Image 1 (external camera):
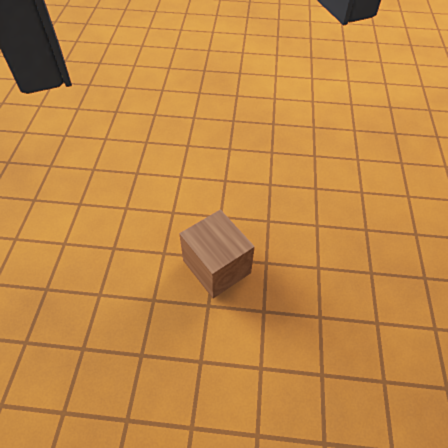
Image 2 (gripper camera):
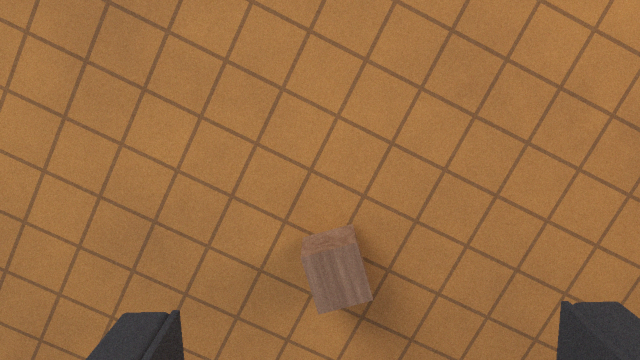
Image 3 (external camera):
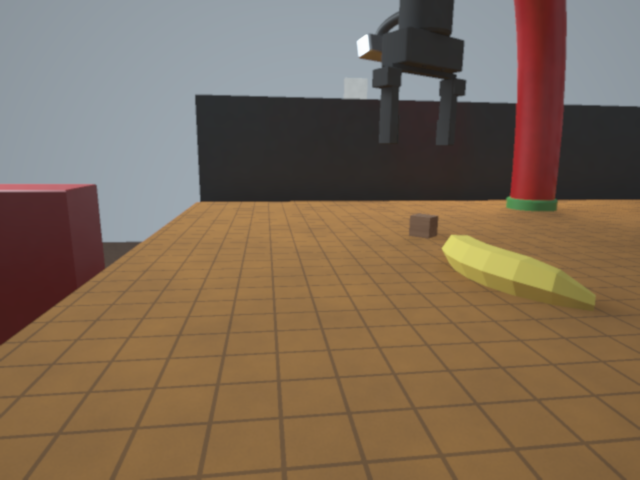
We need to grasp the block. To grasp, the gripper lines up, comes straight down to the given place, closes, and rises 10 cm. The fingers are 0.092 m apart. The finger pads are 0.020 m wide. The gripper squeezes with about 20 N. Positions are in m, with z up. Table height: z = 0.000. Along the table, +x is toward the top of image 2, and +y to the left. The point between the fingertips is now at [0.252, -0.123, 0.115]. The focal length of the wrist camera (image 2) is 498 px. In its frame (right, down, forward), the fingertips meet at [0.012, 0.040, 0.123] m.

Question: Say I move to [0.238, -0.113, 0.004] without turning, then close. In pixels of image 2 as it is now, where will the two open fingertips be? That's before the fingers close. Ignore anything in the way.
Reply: [228, 244] and [424, 239]

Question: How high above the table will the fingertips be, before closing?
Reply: 0.004 m

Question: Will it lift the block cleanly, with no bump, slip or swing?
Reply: Yes

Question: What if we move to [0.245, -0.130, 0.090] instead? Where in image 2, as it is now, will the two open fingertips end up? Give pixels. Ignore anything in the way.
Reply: [229, 321] and [539, 314]

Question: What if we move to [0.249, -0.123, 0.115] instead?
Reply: [184, 356] and [555, 348]

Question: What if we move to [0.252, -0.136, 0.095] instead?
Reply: [246, 309] and [569, 302]
